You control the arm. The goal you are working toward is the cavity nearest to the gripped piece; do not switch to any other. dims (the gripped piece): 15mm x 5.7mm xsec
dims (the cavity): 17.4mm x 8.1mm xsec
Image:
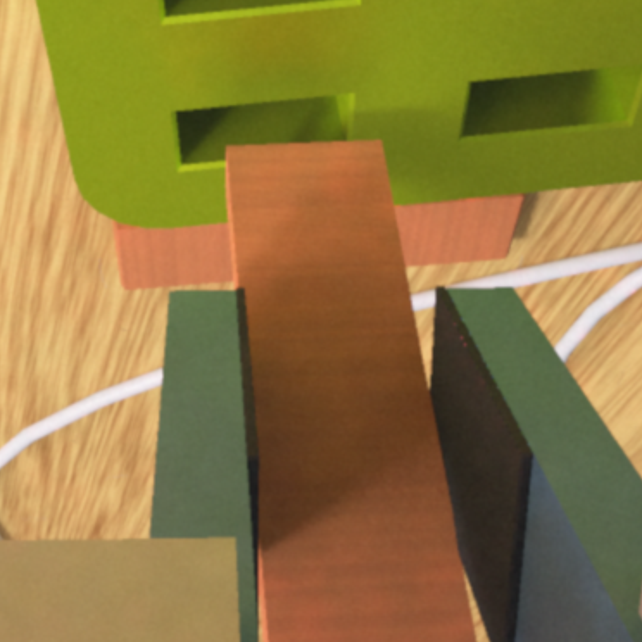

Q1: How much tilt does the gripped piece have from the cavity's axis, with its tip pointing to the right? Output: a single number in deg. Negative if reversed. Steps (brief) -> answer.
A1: Tip at [301, 159]
30 mm back along its center line: [336, 414]
If it were straight, that would be at [346, 423]
The difference has a component of 8.8 px to the left
At about 11.91 px/mm, that's 8.8 / 11.91 = 0.7 mm
Its tail end leans asin(0.7 / 30) = 1° that way, so its tip points to the right
=> 1
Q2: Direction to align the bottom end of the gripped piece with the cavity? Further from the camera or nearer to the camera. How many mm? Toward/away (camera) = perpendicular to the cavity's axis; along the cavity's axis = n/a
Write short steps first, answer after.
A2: Tip at [301, 159], cavity at [263, 133]
Gap along the axis ≈ 5.7 mm
Pushed straight in, it lands at [294, 116]
Its miss has a component of 11.3 px nearer to the camera
Scale that way ≈ 6.8 px/mm
Offset = 11.3 / 6.8 = 1.7 mm
=> further, 1.7 mm
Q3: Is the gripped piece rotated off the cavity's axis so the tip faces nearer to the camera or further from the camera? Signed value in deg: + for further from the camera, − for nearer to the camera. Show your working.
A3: If it were straight, the gripped piece would be seen about 49° from end-on
It's seen about 46° from end-on
Its tail end leans 49 - 46 = 3° nearer to the camera, so its tip points further from the camera
=> 3
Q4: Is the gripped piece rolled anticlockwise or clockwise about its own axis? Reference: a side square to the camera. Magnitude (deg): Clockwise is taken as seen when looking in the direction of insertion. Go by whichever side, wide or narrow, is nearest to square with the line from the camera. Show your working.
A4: Across its tip, its midline runs from [232, 161] to [370, 156]
Square to the camera, that would run from [232, 169] to [371, 148]
So it's rolled about 9° clockwise
=> clockwise, 9°
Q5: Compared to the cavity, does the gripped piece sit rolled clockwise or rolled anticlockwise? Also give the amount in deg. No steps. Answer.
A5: clockwise, 3°
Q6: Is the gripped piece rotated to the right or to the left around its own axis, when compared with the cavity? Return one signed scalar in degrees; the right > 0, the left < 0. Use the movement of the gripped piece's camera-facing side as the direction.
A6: 3
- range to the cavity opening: 13.0 cm
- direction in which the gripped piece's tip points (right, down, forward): [-0.05, -0.80, 0.60]
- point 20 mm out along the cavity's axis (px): [286, 291]
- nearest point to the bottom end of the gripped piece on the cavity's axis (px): [269, 175]
